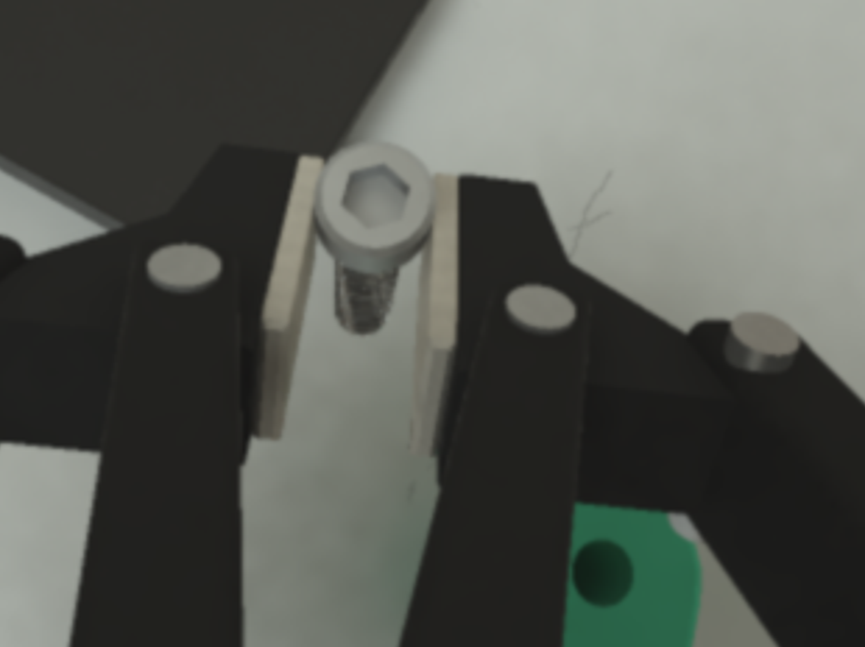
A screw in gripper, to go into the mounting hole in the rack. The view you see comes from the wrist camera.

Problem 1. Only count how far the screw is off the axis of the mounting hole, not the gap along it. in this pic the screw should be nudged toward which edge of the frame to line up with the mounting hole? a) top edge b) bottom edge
b
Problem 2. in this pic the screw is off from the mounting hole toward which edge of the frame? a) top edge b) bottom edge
a
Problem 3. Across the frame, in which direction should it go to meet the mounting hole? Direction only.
right
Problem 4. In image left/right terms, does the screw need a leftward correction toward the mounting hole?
No
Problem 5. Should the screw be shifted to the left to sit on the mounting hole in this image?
No
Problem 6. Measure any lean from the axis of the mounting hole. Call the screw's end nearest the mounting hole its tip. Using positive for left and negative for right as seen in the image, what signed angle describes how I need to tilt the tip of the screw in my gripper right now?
6°
